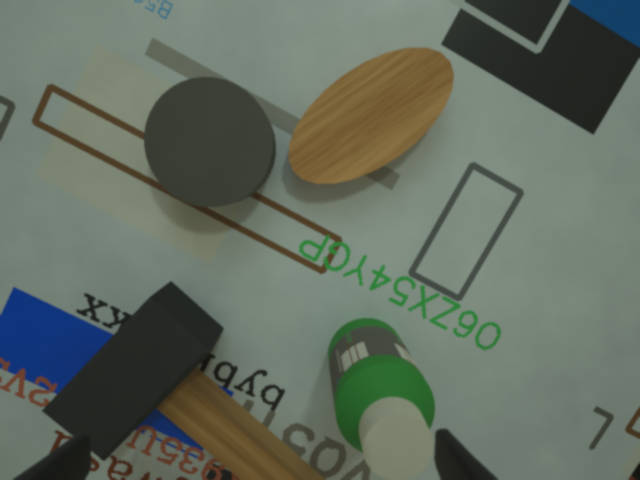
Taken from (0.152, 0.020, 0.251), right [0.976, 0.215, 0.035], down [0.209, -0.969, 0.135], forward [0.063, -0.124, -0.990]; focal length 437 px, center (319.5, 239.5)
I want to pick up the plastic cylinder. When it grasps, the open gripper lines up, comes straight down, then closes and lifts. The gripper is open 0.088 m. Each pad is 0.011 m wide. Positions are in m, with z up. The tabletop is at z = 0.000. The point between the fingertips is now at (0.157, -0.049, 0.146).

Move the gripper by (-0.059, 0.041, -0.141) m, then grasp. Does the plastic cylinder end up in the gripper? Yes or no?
No

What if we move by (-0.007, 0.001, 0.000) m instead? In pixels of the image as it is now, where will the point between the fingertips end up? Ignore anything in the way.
(237, 438)

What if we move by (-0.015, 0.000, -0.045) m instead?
(233, 363)
